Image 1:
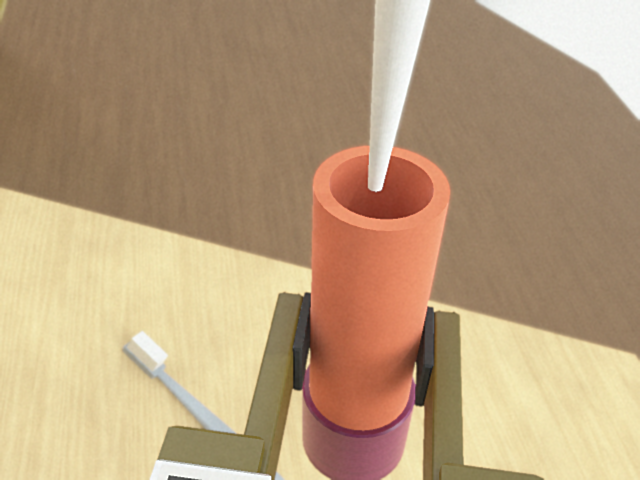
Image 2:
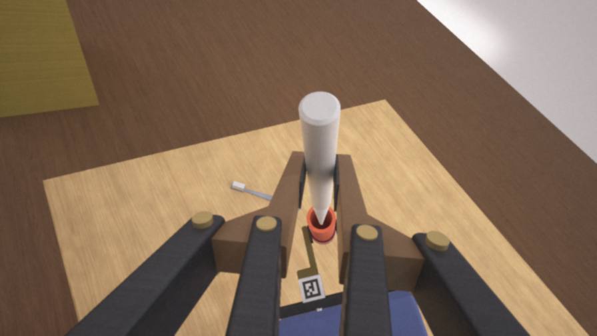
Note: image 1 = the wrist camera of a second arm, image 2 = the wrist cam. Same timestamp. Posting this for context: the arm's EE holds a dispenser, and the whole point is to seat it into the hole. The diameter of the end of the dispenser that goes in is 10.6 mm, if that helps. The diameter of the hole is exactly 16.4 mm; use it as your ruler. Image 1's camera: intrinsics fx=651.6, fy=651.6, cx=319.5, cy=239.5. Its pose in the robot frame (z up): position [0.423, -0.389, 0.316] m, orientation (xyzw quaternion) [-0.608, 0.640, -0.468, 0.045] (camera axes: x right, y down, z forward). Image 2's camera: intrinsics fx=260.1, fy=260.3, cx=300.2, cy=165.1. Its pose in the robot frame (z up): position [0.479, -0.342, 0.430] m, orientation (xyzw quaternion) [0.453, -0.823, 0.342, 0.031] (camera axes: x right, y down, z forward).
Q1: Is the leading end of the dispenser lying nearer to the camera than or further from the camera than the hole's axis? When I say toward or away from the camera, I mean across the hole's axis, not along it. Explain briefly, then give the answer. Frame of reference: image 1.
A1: Leading end at [374, 187], hole at [381, 184]
Gap along the axis ≈ 2.7 mm
Pushed straight in, it lands at [373, 200]
Its miss has a component of 16.5 px nearer to the camera
Scale that way ≈ 4.07 px/mm
Offset = 16.5 / 4.07 = 4.1 mm
Answer: Nearer
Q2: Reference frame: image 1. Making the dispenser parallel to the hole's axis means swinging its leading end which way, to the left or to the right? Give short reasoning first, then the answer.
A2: Leading end at [374, 187]
20 mm back along its center line: [393, 61]
If it were straight, that would be at [387, 64]
The difference has a component of 5.5 px to the right
At about 7.8 px/mm, that's 5.5 / 7.8 = 0.7 mm
Its rear end leans asin(0.7 / 20) = 2° that way, so its leading end points to the left
Answer: Right
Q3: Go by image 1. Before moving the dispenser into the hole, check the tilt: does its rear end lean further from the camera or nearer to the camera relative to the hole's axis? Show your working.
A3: If it were straight, the dispenser would be seen about 52° from end-on
It's seen about 55° from end-on
Its rear end leans 55 - 52 = 3° further from the camera, so its leading end points nearer to the camera
Answer: Further
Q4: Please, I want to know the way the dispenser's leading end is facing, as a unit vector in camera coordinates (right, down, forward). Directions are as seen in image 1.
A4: [-0.06, 0.76, 0.65]
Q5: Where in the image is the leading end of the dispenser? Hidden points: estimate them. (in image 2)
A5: [321, 223]
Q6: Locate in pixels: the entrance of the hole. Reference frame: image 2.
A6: [321, 218]
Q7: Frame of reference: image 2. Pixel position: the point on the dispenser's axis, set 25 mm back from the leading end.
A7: [321, 214]
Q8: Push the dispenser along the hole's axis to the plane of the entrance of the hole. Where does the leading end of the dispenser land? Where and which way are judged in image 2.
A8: [321, 223]
